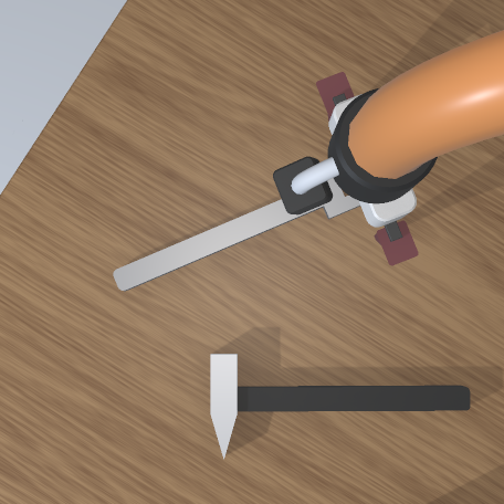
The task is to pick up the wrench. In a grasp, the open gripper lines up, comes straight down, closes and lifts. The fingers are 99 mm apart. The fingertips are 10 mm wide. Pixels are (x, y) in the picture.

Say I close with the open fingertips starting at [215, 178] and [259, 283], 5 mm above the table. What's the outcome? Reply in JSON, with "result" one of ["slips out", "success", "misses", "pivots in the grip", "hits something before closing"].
{"result": "success"}
